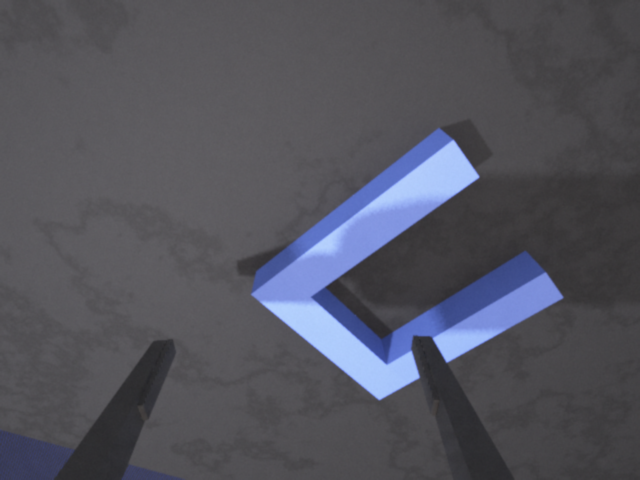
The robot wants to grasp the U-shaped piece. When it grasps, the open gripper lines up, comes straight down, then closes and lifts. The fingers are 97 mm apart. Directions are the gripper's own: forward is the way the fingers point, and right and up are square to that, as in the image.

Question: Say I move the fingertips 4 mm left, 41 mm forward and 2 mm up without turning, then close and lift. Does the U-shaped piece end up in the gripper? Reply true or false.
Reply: true

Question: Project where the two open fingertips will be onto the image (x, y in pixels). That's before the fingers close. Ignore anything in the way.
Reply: (191, 283) and (385, 280)

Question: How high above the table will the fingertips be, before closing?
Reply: 11 mm
